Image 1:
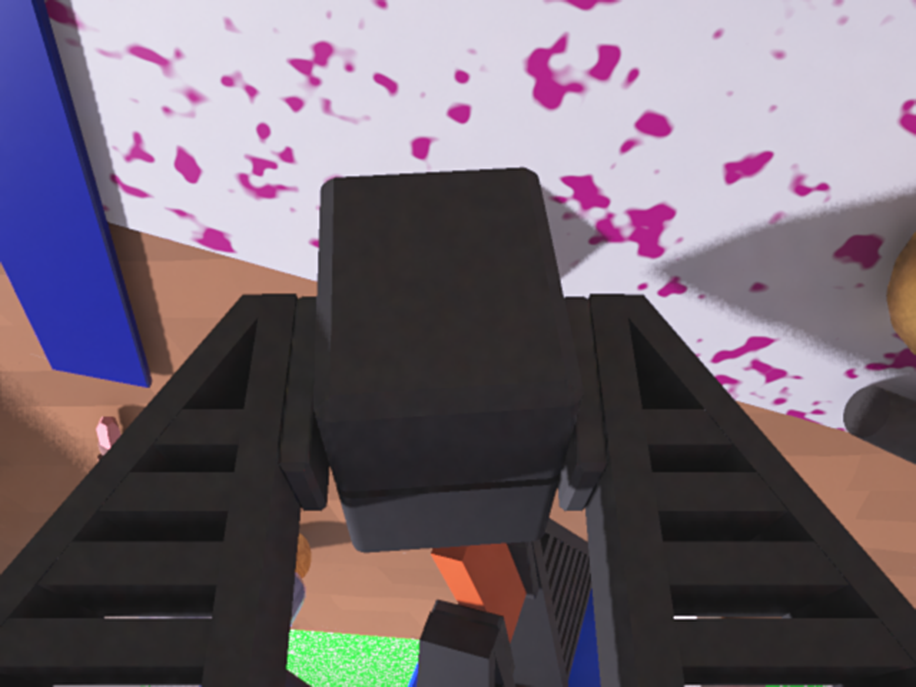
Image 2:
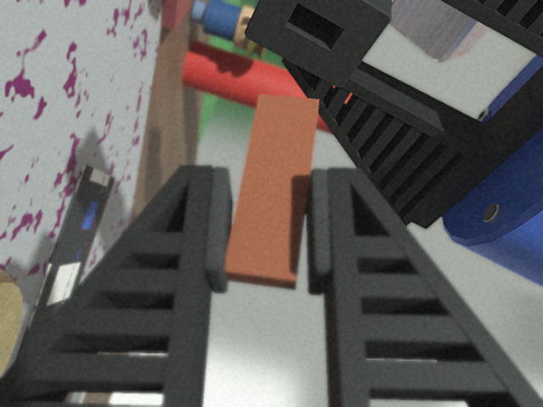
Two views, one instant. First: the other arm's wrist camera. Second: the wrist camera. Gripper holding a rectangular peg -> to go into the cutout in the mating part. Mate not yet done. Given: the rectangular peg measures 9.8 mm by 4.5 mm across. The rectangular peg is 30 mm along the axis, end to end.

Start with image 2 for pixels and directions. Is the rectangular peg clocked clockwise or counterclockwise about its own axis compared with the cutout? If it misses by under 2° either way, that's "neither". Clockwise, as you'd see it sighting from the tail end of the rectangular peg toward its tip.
counterclockwise
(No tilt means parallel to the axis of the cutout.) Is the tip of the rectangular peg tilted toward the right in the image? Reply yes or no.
no
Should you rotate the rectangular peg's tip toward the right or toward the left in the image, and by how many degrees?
Toward the right, 5°
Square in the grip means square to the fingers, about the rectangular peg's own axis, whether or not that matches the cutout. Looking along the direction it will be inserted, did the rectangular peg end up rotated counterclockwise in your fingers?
Yes
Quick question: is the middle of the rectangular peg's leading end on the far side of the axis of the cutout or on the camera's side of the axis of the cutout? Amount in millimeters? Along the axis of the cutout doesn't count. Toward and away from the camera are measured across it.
far side, 2.1 mm
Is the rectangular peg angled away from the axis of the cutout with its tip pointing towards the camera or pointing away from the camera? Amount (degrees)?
towards, 15°
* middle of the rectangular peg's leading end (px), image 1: x=459, y=524
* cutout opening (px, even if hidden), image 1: x=441, y=437
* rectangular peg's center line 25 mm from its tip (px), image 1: x=497, y=604
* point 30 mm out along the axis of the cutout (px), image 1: x=443, y=541
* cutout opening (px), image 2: x=314, y=27
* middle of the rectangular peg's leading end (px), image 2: x=288, y=105
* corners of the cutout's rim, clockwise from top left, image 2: x=297, y=3, x=343, y=29, x=330, y=50, x=285, y=25
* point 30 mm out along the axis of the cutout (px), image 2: x=289, y=116
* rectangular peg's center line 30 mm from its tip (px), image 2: x=260, y=278
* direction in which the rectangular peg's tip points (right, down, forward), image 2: [0.15, -0.88, 0.44]
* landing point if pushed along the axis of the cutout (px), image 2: x=308, y=36
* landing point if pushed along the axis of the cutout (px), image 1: x=461, y=435
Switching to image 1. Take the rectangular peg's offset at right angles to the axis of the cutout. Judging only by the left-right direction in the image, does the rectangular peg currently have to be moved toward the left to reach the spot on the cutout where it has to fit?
Yes
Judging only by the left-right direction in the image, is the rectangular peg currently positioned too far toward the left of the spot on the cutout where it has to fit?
No
